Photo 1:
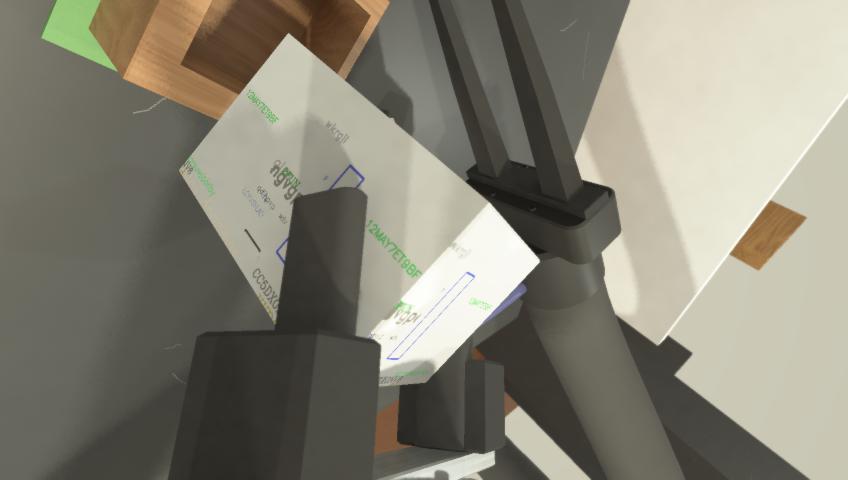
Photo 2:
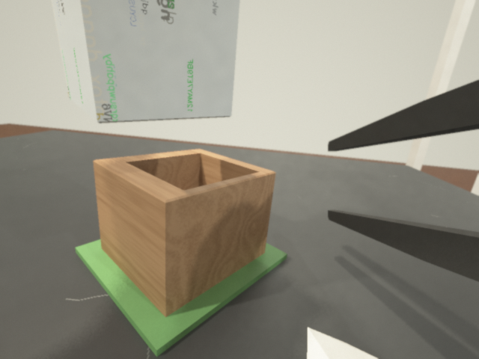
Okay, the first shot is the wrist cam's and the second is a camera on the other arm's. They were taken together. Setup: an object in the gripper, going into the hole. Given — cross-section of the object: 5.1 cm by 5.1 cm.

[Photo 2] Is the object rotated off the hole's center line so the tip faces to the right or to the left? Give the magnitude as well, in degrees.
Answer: 1.4 deg right

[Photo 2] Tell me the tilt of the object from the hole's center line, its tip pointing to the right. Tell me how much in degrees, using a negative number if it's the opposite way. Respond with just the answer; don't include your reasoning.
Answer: 1.4

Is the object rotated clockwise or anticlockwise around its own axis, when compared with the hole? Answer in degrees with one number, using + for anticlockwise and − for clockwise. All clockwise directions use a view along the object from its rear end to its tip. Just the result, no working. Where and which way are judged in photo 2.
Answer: -8.3

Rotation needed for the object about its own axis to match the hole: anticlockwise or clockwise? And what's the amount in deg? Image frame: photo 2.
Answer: 8.3 deg anticlockwise

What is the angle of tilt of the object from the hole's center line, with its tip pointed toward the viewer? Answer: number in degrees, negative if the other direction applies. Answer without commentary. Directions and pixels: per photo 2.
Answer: -5.5

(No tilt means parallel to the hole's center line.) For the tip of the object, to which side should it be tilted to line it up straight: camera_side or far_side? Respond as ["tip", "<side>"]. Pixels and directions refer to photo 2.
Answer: ["tip", "camera_side"]

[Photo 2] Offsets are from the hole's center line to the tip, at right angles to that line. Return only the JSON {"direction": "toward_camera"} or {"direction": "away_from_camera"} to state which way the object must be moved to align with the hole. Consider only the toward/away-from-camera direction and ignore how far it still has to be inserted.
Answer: {"direction": "away_from_camera"}

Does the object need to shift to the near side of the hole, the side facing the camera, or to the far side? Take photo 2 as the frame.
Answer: far
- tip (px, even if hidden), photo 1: [292, 142]
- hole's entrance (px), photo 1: [285, 37]
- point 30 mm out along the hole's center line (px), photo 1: [327, 64]
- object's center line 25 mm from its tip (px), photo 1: [330, 183]
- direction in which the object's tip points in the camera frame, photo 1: [-0.62, -0.62, 0.48]
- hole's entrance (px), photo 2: [194, 167]
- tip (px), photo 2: [149, 108]
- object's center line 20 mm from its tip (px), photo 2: [146, 57]
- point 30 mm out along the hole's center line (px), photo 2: [196, 111]
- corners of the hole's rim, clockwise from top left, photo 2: [125, 162], [200, 153], [259, 171], [183, 190]
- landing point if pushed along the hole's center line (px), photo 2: [150, 176]
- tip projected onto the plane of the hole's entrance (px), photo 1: [255, 107]
